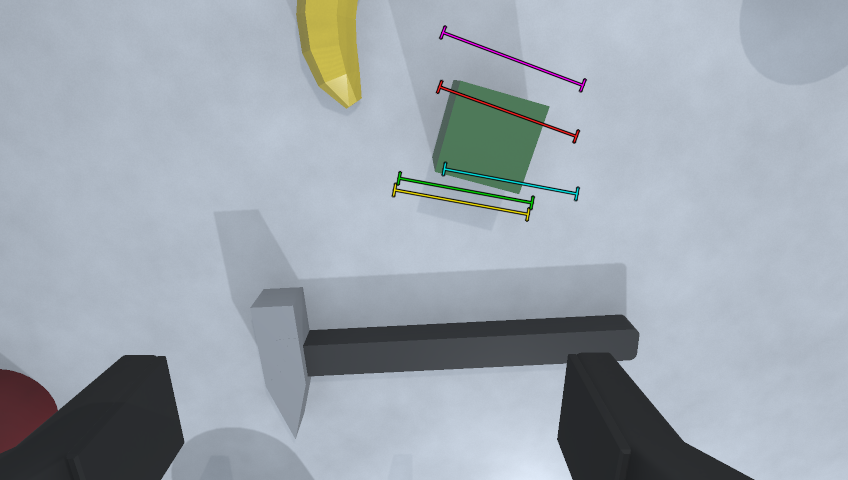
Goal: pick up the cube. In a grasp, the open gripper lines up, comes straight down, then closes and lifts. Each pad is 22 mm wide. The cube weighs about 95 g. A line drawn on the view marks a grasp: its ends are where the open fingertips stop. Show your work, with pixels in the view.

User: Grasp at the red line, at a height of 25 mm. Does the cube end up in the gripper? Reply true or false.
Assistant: Open fingertips: (439, 86) and (576, 136)
Way in: clear.
The fingers overlap it by 22 mm from their tips.
Width at the pads: 47 mm
Once gripped, the pads press on it head-on.
Weight: about 95 g
Center of mass: (484, 134), 18 mm horizontally from the middle of where it's gripped
The pads can hold that.
Answer: true
